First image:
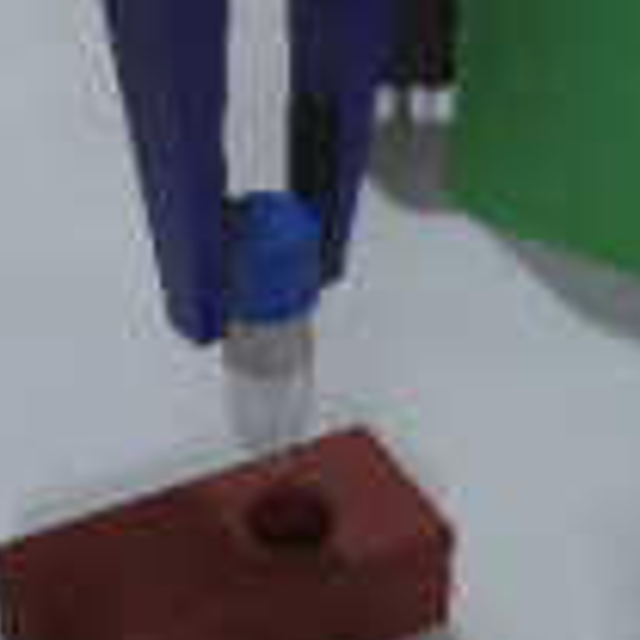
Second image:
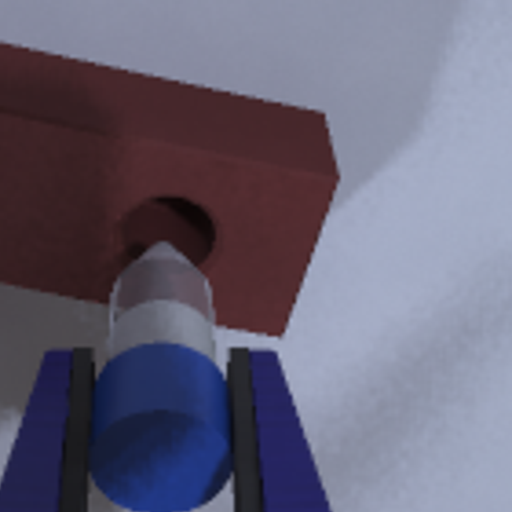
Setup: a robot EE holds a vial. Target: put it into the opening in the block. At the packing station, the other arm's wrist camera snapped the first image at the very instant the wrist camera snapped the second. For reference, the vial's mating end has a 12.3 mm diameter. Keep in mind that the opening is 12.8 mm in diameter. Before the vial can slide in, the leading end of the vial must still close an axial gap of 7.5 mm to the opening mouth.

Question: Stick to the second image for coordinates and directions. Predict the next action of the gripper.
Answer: Move the vial 0.8 mm right and 3.2 mm away from the camera. Then push it straight in.
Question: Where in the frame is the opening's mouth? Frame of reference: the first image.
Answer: (290, 515)
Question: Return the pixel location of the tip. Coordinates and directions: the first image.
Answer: (271, 467)
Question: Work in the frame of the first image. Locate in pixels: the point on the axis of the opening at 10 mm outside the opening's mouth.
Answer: (290, 462)
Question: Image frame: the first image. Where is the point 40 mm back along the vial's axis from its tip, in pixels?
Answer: (263, 231)
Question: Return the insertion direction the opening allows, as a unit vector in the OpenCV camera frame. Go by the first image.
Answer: [-0.04, 0.80, 0.60]
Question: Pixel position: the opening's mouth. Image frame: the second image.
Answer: (168, 240)
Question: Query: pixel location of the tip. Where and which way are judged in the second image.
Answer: (162, 251)
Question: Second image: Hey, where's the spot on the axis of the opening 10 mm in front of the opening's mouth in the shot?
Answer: (168, 282)
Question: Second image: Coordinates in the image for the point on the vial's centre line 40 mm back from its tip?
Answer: (160, 454)
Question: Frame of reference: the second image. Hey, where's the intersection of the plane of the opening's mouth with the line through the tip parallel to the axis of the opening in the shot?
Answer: (162, 220)
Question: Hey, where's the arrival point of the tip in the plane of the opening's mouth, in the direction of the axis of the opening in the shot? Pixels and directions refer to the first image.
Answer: (272, 506)
